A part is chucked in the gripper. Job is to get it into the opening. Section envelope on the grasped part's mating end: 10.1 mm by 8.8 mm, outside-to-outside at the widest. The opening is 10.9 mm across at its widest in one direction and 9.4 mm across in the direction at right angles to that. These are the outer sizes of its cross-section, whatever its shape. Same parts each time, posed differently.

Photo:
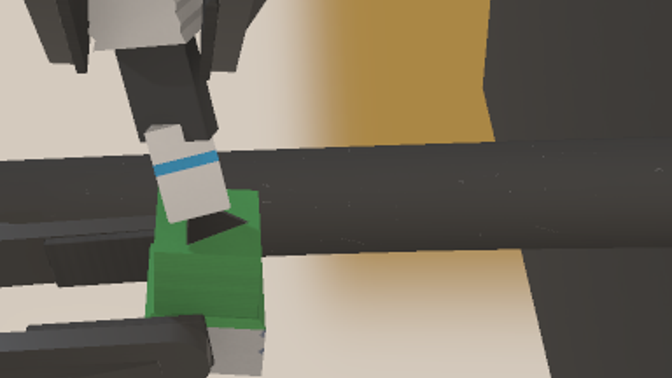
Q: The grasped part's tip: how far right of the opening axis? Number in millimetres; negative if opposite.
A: -2

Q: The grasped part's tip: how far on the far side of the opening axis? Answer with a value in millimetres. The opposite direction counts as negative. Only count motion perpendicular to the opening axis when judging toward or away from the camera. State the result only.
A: -1

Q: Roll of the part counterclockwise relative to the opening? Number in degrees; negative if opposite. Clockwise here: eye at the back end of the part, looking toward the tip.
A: -21

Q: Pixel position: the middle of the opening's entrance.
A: (207, 220)

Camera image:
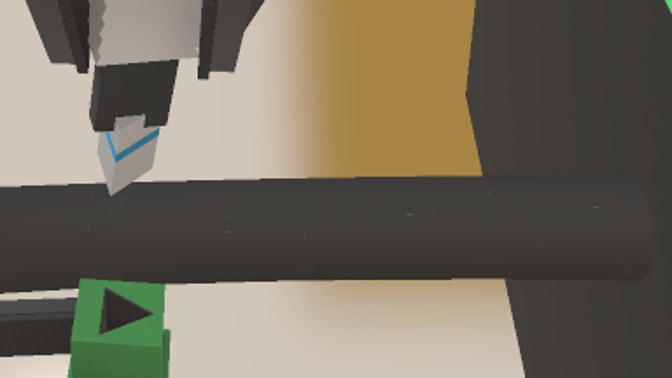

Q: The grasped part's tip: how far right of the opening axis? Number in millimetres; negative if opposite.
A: 0

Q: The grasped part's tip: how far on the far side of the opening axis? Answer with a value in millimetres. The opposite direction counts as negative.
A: 0

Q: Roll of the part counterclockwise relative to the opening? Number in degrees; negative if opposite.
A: 19

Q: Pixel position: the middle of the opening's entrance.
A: (119, 311)
